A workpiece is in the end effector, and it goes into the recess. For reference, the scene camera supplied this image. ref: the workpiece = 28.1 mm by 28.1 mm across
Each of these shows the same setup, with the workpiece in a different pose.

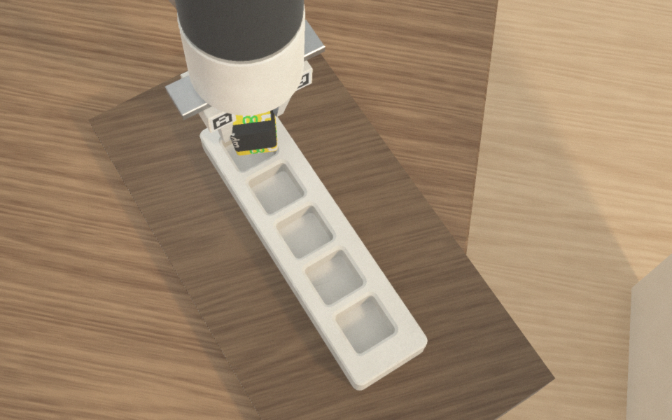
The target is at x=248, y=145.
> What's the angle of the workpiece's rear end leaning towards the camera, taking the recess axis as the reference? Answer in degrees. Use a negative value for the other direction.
-2

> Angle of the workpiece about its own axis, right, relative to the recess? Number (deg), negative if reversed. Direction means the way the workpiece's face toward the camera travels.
-26

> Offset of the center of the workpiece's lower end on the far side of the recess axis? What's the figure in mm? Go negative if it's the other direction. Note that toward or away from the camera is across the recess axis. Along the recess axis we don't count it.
0.5
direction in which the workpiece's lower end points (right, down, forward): [0.07, 0.40, 0.91]

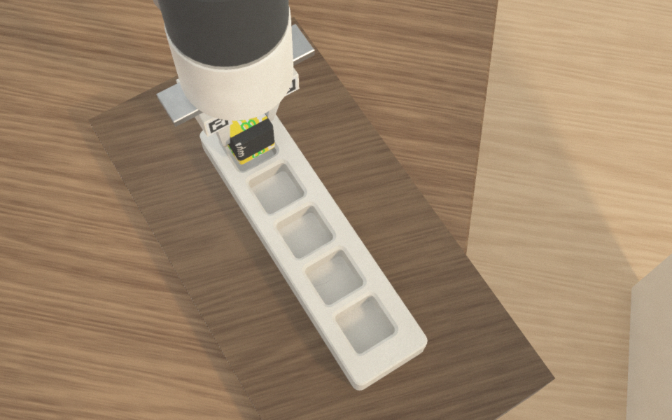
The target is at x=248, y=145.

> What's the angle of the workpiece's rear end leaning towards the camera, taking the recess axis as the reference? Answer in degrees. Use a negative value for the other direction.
0

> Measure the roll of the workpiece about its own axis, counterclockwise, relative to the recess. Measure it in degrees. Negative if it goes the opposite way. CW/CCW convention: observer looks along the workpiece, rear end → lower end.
0

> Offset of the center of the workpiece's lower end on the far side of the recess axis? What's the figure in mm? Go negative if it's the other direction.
0.0
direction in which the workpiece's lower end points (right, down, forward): [-0.02, 0.39, 0.92]

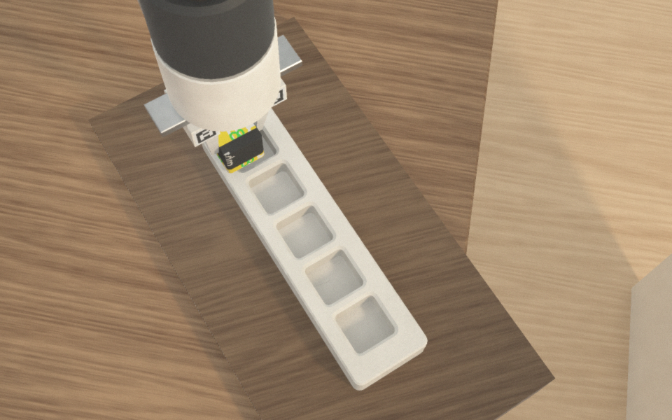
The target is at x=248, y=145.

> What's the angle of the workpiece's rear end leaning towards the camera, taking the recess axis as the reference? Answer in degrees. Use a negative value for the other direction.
0

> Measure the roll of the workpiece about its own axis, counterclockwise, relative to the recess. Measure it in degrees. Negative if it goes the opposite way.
0

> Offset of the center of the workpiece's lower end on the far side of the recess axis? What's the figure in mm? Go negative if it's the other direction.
-2.8
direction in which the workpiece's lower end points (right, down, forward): [-0.02, 0.39, 0.92]

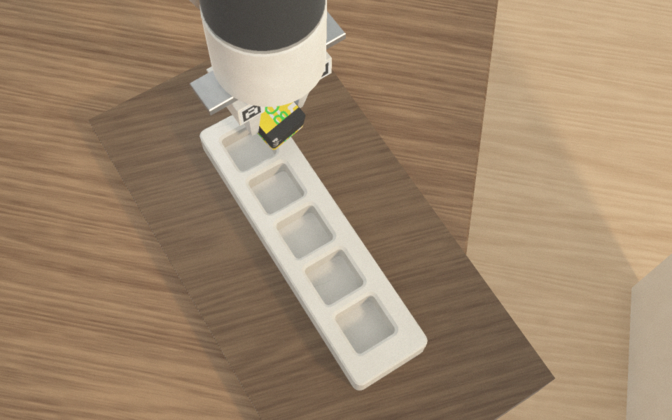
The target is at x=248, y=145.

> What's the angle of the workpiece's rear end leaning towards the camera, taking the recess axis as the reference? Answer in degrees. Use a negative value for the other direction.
16

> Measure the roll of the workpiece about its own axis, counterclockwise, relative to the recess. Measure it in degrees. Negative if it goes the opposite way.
10

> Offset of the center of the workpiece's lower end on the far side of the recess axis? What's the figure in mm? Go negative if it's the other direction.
7.2
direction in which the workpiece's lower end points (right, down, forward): [-0.10, 0.12, 0.99]

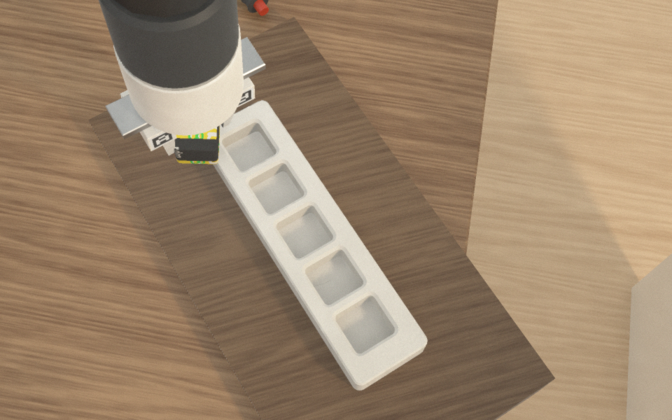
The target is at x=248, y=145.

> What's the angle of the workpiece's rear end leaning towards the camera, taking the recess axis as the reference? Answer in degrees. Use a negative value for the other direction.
8

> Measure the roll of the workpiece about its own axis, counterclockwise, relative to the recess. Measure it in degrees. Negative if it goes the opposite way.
-32
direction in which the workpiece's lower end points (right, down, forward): [-0.09, 0.27, 0.96]

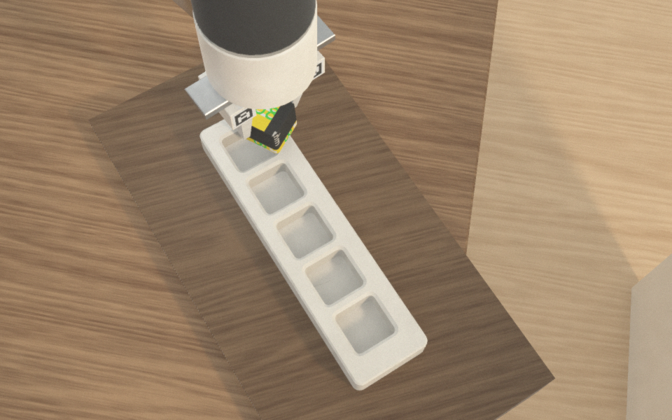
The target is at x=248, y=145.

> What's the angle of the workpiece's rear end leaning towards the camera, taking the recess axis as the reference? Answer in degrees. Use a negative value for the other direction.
1

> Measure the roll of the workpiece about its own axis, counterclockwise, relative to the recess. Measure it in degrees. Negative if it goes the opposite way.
30

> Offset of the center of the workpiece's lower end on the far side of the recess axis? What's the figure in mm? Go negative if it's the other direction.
7.8
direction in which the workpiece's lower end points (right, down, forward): [0.02, 0.36, 0.93]

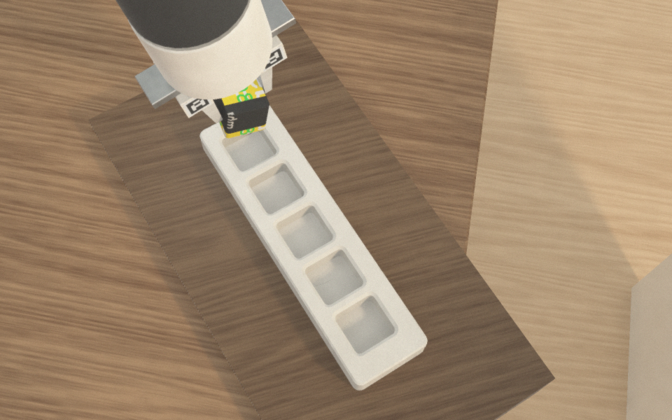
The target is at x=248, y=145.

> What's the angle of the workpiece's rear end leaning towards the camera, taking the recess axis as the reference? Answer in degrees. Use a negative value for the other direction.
-3

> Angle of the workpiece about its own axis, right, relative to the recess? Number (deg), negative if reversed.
-10

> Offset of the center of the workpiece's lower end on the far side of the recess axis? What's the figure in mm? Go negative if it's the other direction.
7.3
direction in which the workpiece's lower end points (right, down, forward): [-0.18, 0.46, 0.87]

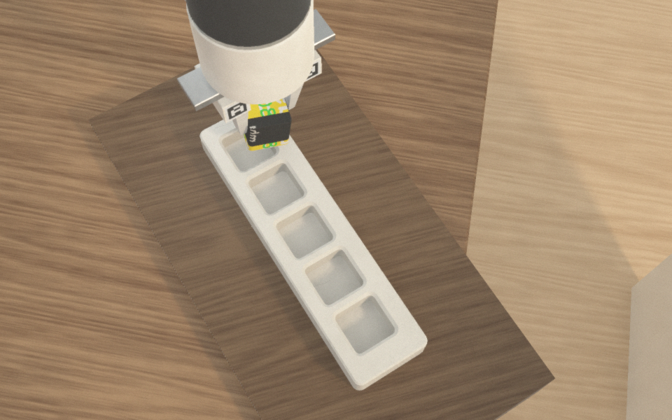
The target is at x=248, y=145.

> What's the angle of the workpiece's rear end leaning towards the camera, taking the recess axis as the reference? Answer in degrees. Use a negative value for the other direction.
-4

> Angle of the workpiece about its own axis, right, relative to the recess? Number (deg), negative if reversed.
-15

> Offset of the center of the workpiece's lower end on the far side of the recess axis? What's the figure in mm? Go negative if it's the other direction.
2.7
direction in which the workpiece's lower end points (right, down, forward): [-0.13, 0.46, 0.88]
